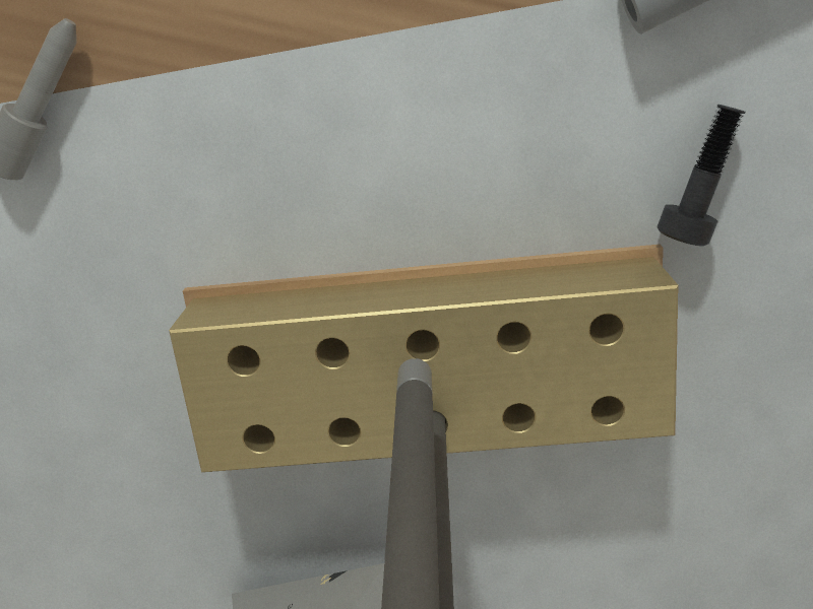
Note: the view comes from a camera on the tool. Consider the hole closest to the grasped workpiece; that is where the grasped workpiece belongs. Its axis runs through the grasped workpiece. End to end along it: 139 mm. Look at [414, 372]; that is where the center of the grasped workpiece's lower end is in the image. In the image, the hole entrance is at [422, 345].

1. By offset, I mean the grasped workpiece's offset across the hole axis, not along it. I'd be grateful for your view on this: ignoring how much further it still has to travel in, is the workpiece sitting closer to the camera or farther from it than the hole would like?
closer

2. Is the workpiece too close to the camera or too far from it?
Too close

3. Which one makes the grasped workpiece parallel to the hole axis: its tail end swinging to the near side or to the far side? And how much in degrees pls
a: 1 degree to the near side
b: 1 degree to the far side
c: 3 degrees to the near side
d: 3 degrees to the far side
d
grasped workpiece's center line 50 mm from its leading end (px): [412, 477]
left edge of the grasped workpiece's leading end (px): [402, 372]
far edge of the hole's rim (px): [422, 360]
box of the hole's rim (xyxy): [406, 330, 439, 360]
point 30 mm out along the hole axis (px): [422, 396]
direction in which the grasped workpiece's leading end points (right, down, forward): [0.02, -0.31, 0.95]
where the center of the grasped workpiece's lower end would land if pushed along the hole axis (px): [416, 331]
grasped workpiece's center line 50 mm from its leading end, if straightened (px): [411, 491]
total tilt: 3 degrees
